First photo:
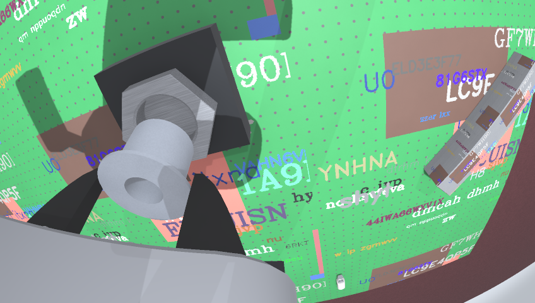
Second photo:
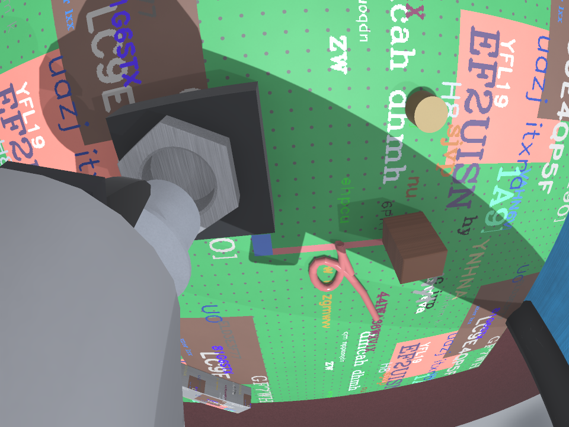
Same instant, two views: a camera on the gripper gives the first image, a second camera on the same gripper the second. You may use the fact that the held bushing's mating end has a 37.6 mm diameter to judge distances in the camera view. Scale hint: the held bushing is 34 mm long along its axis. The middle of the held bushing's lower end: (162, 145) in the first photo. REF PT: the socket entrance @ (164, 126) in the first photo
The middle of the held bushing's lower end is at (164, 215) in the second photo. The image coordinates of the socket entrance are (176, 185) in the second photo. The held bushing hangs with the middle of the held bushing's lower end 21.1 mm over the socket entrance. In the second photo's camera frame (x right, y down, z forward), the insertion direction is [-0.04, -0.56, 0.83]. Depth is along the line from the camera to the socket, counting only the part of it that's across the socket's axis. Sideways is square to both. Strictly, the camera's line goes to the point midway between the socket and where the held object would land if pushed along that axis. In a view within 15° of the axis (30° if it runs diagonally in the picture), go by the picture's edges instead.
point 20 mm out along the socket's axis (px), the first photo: (155, 143)
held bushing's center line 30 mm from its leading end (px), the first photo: (145, 185)
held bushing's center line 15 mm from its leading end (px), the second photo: (151, 231)
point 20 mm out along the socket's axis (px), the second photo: (166, 206)
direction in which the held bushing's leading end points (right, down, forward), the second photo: [0.10, -0.49, 0.87]
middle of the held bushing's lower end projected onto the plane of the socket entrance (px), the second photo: (174, 192)
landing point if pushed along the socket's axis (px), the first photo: (171, 127)

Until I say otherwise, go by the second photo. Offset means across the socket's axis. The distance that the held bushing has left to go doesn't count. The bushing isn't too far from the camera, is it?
Yes, it is.

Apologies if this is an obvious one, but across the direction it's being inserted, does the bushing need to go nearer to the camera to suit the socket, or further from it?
nearer

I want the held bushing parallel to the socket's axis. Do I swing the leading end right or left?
left

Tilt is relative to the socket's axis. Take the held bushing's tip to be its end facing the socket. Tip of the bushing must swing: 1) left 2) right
1

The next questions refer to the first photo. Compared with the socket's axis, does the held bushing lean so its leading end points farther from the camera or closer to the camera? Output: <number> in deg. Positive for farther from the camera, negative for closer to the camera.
-9
